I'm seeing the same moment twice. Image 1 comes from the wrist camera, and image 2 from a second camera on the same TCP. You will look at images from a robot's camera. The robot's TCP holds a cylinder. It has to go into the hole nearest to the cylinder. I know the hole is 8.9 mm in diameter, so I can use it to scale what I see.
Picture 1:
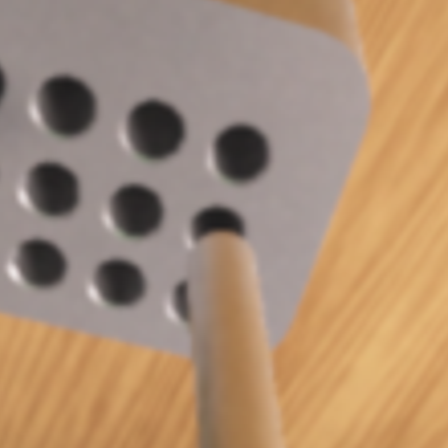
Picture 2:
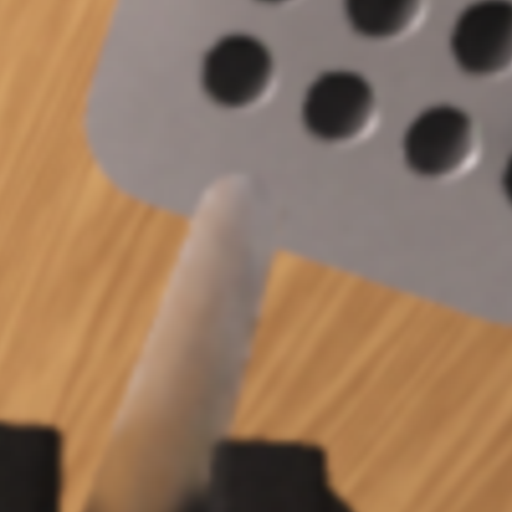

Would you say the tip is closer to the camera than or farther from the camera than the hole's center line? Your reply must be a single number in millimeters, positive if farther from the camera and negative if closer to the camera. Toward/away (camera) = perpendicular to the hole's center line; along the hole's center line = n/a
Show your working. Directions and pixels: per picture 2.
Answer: Picture 2: tip at (240, 215), hole at (237, 72)
Picture 1: tip at (220, 264), hole at (239, 155)
Let g be the gap along the axis, d the offset away from picture 2's camera, and s the offset to the right in picture 2
s ≈ 2.7 mm
In picture 2 it looks 13.6 mm out along the axis: 0.28 g + 0.96 d - 0.03 s = 13.6
In picture 1 it looks 12.6 mm out along the axis: 0.42 g - 0.9 d - 0.06 s = 12.6
Solving: g = 37.5 mm, d = 3.3 mm
=> 3.3
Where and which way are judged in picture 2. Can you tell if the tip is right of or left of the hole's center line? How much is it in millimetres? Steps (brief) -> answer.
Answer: Tip at (240, 215), hole at (237, 72)
Gap along the axis ≈ 37.3 mm
Pushed straight in, it lands at (255, 102)
Its miss has a component of 21.5 px right
Scale that way ≈ 8.04 px/mm
Offset = 21.5 / 8.04 = 2.7 mm
=> right, 2.7 mm
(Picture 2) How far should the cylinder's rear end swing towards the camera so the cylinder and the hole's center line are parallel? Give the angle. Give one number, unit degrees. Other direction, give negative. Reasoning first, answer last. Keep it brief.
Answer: If it were straight, the cylinder would be seen about 22° from end-on
It's seen about 22° from end-on
Its rear end leans 22 - 22 = 0°
=> 0
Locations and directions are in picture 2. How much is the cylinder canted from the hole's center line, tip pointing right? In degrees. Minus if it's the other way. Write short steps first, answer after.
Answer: Tip at (240, 215)
50 mm back along its center line: (158, 477)
If it were straight, that would be at (207, 480)
The difference has a component of 48.8 px left
At about 14.03 px/mm, that's 48.8 / 14.03 = 3.5 mm
Its rear end leans asin(3.5 / 50) = 4° that way, so its tip points right
=> 4
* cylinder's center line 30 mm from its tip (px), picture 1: (237, 414)
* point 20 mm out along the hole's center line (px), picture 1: (239, 221)
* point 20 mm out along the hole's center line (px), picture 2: (228, 124)
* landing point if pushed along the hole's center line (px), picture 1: (223, 132)
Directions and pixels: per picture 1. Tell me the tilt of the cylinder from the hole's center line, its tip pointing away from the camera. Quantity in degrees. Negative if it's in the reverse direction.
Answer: 0
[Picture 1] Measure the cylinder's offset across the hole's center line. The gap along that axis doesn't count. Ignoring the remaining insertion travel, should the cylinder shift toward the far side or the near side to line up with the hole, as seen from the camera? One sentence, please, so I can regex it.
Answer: It should shift toward the far side.
